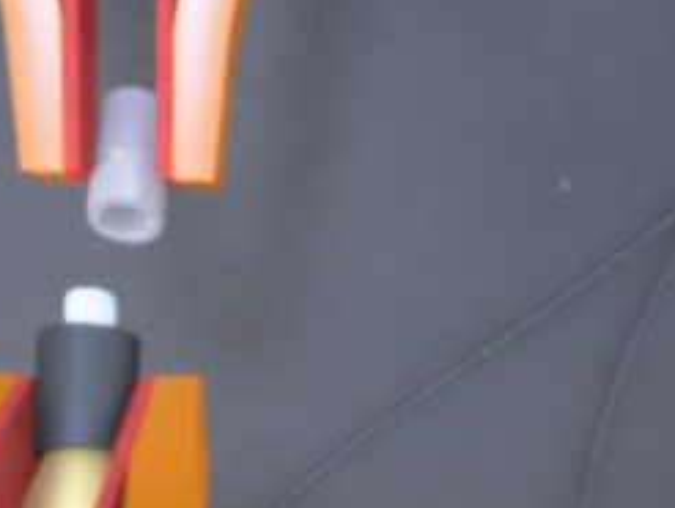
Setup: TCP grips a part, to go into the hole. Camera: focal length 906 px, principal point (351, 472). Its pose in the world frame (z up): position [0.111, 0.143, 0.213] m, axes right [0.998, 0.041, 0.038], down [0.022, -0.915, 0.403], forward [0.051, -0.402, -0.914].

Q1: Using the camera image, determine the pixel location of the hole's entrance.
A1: (125, 220)
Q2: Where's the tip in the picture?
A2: (91, 297)
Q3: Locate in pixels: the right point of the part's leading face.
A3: (115, 300)
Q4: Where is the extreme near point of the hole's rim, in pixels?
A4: (127, 205)
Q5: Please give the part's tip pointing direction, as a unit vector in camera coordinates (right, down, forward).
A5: [-0.02, -0.98, 0.20]
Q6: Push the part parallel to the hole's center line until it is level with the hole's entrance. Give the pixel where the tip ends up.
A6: (101, 209)
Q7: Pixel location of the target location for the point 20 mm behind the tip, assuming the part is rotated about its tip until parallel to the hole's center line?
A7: (77, 414)
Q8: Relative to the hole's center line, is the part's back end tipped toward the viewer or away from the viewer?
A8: away
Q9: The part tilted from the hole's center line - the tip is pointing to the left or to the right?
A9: left
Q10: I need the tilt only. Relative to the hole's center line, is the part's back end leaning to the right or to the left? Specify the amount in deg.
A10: 4° right
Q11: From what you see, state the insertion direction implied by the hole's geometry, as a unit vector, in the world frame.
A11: [-0.01, 0.71, -0.71]
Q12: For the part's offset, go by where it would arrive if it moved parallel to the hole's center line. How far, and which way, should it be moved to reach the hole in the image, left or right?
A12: 3.9 mm right
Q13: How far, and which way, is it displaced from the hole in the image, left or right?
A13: 3.9 mm left
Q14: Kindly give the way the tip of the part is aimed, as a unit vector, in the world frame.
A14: [-0.03, 0.81, -0.58]
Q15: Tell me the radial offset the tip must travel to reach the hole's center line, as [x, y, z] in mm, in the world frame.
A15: [3.3, -2.0, -2.0]
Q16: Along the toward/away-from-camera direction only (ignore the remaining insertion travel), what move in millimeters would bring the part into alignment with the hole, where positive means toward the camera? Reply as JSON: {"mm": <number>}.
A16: {"mm": -1.9}
